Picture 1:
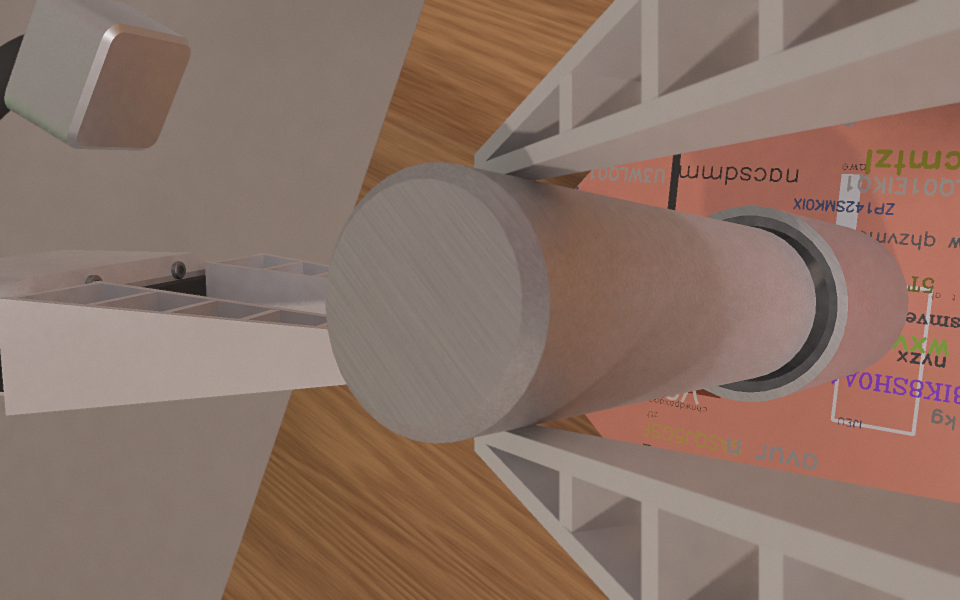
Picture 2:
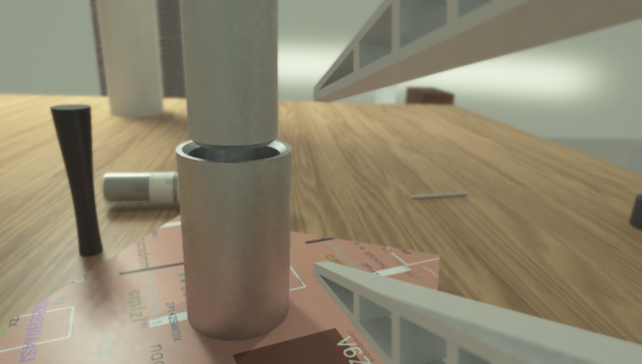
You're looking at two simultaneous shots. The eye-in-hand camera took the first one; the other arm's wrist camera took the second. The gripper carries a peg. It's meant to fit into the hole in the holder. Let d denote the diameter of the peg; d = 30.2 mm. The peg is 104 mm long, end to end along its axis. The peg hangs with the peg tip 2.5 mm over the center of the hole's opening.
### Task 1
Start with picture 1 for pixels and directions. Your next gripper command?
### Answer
It's lined up and straight, so push it straight in.
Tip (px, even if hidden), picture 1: (740, 302)
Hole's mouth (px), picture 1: (745, 304)
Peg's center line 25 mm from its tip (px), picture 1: (694, 302)
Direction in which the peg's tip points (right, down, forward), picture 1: [0.55, 0.00, 0.83]
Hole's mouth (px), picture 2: (235, 147)
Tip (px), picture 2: (234, 140)
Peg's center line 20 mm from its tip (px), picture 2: (232, 81)
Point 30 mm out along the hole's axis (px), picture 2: (232, 58)
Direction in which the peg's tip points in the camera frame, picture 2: [-0.03, 0.95, 0.32]
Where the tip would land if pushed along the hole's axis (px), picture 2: (234, 147)
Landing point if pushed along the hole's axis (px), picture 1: (744, 302)
